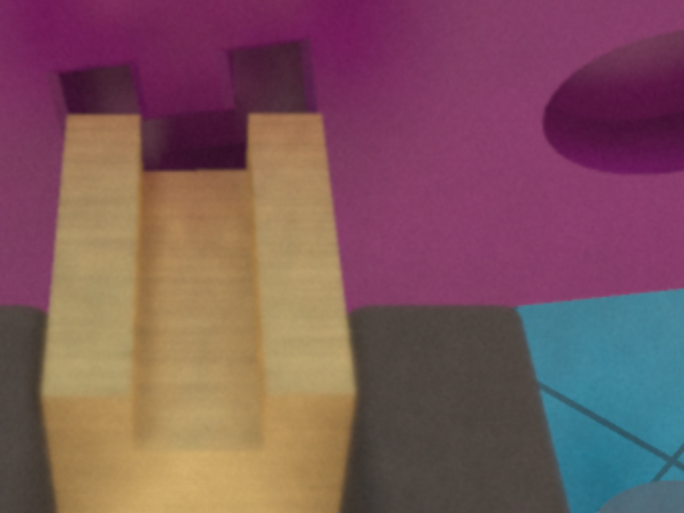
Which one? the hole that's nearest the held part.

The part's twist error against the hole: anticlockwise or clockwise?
The twist error is clockwise.
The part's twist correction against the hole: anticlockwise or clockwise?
The twist correction is anticlockwise.
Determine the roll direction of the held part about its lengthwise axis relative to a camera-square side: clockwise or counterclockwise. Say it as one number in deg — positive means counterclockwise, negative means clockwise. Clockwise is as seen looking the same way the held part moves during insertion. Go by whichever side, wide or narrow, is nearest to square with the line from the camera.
-1
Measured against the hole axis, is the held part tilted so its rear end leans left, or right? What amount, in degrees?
Right, 1°
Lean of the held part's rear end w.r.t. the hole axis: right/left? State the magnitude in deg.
Right, 1°
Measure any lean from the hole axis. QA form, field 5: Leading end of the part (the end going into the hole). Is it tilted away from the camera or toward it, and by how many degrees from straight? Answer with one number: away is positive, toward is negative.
-2°
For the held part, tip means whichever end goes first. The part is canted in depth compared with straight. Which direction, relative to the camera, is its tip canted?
Toward the camera
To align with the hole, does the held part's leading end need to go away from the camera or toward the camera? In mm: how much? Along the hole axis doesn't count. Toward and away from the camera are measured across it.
Away, 0.2 mm
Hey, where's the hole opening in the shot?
(195, 162)
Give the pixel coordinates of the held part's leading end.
(194, 211)
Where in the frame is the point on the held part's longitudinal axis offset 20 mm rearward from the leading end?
(196, 371)
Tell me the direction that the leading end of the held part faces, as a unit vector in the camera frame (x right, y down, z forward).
[-0.01, -0.75, 0.66]
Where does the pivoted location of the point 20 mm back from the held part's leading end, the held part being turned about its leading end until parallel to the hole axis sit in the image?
(194, 364)
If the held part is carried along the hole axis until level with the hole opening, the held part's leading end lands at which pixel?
(194, 161)
